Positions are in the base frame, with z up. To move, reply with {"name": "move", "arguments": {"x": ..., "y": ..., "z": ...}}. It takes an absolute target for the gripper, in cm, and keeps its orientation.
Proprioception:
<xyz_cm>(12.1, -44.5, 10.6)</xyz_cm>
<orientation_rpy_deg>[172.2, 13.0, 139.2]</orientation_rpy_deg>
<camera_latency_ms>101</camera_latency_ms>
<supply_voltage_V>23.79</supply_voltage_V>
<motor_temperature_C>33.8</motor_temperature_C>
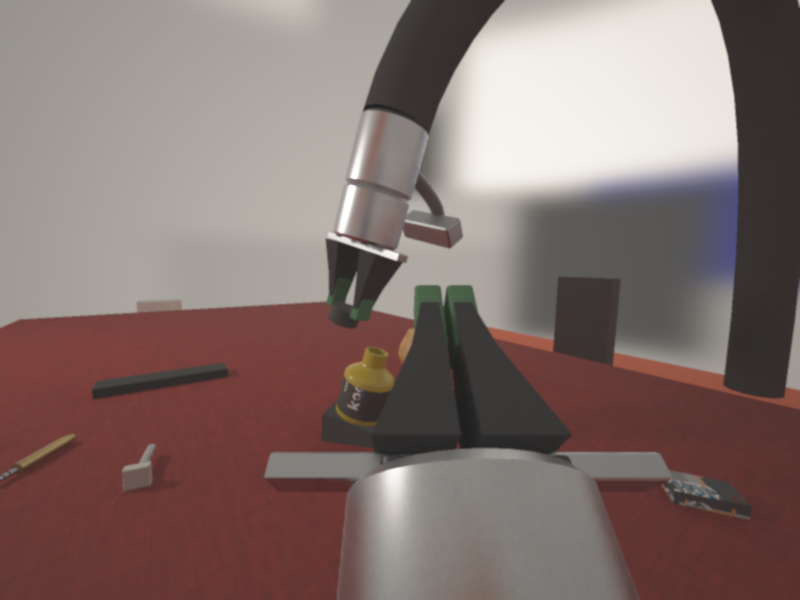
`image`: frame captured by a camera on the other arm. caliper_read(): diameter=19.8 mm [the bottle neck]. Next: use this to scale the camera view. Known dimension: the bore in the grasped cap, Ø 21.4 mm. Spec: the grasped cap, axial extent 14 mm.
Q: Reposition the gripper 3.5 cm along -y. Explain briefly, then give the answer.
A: Now at (12.1, -44.5, 10.6)
Move by (0.0, -3.5, 0.0)
x: 12.1 + 0.0 = 12.1
y: -44.5 - 3.5 = -48.0
z: 10.6 + 0.0 = 10.6
Answer: {"name": "move", "arguments": {"x": 12.1, "y": -48.0, "z": 10.6}}
